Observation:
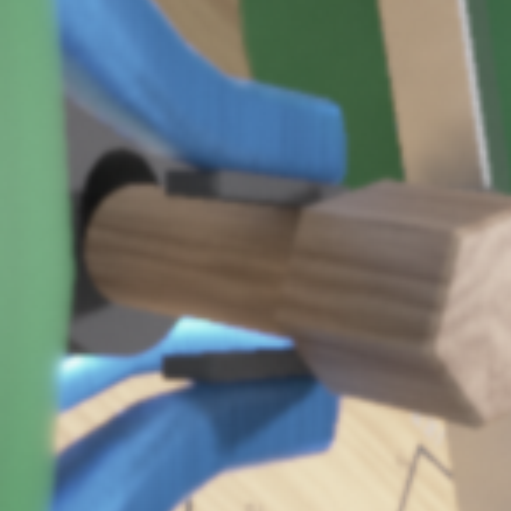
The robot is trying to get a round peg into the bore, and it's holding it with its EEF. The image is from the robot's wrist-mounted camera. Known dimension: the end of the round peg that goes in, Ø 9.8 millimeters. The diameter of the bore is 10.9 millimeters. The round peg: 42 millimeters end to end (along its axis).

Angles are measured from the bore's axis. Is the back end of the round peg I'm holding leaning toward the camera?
Yes.

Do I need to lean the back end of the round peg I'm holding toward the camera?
No.

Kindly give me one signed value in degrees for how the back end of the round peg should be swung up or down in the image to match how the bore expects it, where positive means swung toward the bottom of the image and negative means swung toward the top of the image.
-6.4°

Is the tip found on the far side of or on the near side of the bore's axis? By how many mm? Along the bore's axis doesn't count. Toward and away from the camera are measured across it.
near side, 1.5 mm

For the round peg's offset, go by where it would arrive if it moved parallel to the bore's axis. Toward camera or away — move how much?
1.5 mm away from the camera.
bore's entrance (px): [123, 214]
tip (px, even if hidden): [127, 244]
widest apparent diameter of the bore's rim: 132 px
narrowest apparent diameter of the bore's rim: 85 px
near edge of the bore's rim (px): [79, 214]
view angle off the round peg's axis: 36.4°
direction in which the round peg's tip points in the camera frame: [-0.76, -0.12, 0.64]
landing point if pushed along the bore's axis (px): [112, 244]
